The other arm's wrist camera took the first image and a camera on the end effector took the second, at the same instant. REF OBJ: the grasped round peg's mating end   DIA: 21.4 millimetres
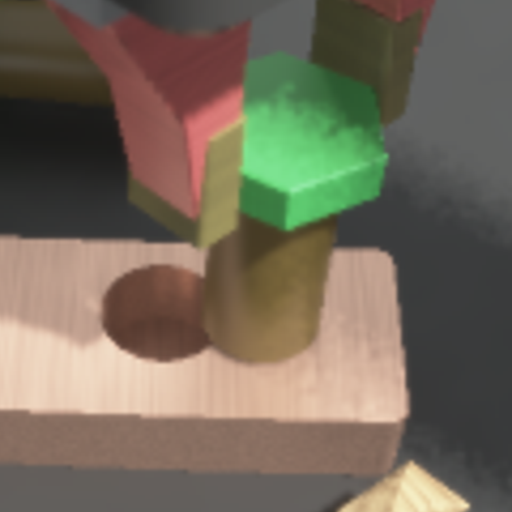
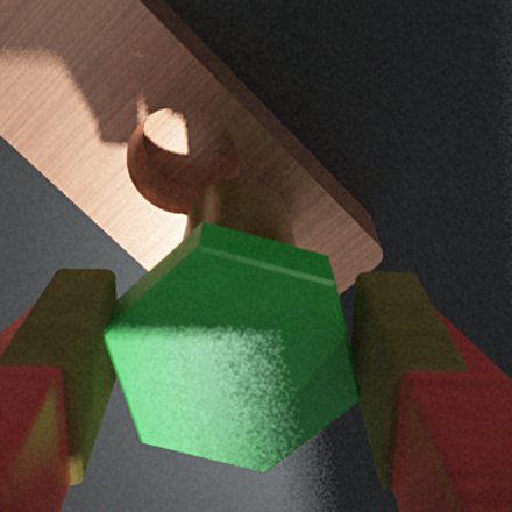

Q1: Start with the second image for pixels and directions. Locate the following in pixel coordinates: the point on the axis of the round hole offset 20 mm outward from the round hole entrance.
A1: (163, 201)
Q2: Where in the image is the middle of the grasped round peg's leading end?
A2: (239, 228)
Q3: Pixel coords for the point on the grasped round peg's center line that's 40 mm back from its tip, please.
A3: (234, 340)
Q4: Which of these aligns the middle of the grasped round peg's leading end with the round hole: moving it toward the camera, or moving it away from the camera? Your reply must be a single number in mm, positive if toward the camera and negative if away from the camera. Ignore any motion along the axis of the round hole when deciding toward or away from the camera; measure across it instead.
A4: 9.7
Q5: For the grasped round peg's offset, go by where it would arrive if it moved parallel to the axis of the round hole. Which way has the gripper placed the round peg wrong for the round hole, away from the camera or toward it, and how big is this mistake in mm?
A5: Away from the camera, 9.7 mm.
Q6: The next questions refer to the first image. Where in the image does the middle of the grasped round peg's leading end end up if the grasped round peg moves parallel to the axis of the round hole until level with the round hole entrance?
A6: (260, 320)
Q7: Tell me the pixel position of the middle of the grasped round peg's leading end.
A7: (260, 317)
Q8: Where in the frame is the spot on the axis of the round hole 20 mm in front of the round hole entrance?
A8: (165, 237)
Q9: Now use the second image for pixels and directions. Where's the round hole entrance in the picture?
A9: (182, 162)
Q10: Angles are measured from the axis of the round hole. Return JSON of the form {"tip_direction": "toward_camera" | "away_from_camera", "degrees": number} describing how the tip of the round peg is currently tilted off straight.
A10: {"tip_direction": "away_from_camera", "degrees": 3}
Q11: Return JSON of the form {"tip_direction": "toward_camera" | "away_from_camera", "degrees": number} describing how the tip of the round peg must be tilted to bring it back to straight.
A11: {"tip_direction": "toward_camera", "degrees": 3}
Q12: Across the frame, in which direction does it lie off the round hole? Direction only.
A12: right
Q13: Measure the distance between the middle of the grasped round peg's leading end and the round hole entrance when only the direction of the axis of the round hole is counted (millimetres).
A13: 0.9 mm
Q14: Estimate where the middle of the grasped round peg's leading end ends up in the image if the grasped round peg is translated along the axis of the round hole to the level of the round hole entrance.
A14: (239, 226)
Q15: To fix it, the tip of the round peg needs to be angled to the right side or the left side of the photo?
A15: It needs to be angled to the right side.
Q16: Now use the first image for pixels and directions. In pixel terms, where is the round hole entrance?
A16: (162, 312)
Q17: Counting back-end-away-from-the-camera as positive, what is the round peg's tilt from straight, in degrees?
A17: 4 degrees
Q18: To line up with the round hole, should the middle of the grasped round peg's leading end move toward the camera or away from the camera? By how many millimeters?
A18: away, 0.2 mm
